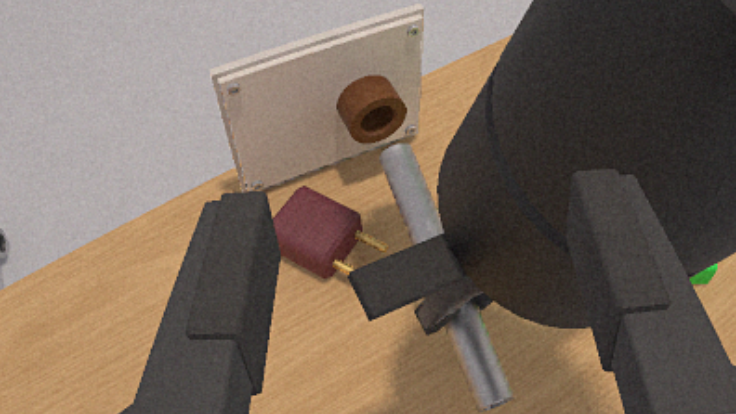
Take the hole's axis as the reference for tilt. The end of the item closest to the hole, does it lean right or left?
It leans right.

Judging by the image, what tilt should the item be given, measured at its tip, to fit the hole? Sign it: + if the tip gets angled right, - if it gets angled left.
-8.8°

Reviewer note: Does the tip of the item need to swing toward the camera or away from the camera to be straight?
The tip needs to swing 6.1° away from the camera.

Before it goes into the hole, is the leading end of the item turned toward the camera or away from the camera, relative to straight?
toward
